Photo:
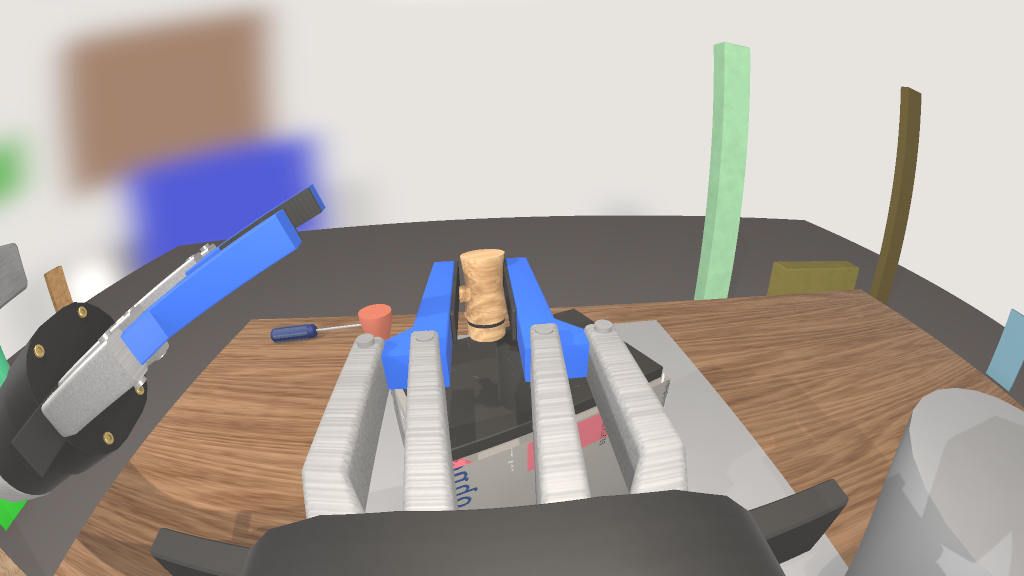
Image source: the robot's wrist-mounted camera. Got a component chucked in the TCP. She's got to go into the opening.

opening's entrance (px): (522, 337)
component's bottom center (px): (487, 334)
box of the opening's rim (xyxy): [503, 328, 540, 347]
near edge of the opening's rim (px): (523, 347)
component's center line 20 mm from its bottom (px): (484, 285)
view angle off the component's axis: 64°
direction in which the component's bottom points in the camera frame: [0.03, 0.94, 0.35]
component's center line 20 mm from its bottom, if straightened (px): (484, 286)
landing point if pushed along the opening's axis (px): (487, 339)
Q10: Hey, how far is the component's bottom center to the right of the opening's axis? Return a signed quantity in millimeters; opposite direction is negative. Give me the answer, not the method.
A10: -13.6
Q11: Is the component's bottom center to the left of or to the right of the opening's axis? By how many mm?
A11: left, 13.6 mm
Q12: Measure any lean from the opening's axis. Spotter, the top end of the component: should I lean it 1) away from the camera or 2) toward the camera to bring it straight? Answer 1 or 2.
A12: 2
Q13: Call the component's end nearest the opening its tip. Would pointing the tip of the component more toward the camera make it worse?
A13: Yes
